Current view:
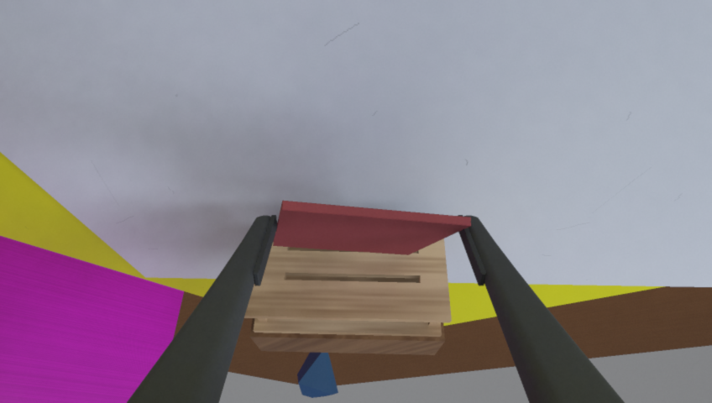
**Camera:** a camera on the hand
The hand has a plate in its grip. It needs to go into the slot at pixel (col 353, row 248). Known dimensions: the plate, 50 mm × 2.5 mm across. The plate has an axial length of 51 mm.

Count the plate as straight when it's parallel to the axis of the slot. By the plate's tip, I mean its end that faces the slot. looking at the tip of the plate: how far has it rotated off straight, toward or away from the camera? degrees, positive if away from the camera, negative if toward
+15°
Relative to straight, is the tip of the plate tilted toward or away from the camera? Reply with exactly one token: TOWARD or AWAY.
AWAY
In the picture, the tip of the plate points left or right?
left
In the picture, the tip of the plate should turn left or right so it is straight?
right
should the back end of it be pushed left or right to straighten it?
left
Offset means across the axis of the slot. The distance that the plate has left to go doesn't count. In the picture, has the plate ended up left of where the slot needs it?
Yes
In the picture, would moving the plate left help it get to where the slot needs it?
No
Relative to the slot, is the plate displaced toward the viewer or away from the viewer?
Toward the viewer
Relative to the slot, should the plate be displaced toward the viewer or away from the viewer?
Away from the viewer
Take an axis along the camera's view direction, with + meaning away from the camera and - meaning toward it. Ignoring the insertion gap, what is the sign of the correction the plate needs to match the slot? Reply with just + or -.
+
